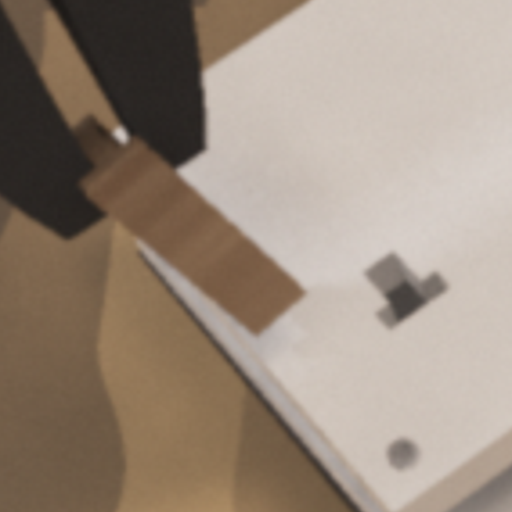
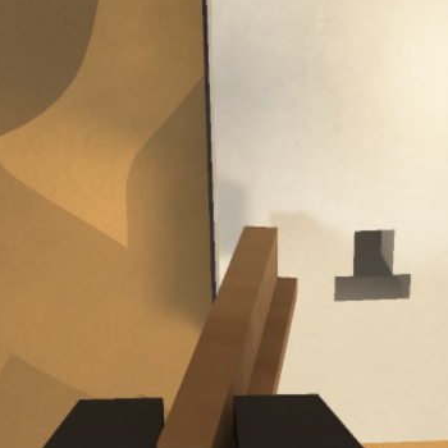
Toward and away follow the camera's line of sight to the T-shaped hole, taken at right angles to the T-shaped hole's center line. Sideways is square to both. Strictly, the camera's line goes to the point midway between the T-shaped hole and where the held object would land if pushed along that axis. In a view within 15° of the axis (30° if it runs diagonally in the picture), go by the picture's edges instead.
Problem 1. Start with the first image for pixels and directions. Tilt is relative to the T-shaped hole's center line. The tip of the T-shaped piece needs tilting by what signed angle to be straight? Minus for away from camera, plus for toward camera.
+3°

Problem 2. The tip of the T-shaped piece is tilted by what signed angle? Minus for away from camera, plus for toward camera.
-3°

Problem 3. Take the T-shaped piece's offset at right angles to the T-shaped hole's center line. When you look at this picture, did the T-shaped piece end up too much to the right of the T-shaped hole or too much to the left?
left

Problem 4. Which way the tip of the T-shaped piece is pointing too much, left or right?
It points too much to the right.

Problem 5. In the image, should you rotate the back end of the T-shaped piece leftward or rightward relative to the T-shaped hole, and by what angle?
Rightward, 12°
